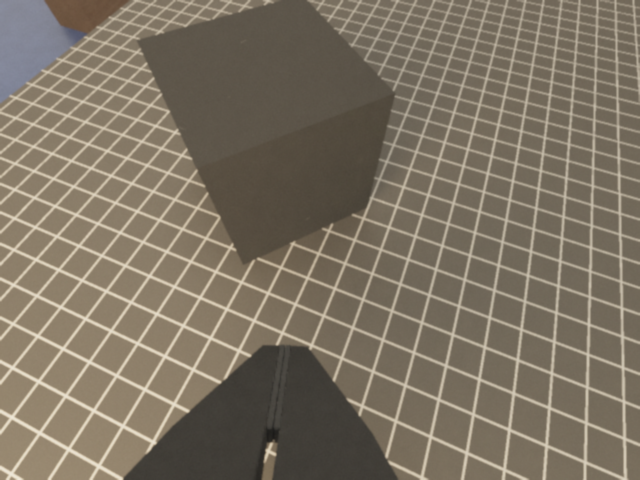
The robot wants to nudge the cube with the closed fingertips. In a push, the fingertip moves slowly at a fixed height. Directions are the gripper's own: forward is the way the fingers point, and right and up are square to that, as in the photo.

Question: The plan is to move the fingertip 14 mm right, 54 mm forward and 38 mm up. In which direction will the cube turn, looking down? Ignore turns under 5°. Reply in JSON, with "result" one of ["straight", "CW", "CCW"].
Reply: {"result": "CCW"}

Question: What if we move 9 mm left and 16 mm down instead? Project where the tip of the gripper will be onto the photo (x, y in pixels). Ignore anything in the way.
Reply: (258, 385)

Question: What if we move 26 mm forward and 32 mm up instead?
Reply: (292, 221)

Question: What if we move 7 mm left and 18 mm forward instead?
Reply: (271, 313)

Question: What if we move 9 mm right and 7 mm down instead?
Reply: (315, 368)

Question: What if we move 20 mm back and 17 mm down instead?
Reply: (279, 450)
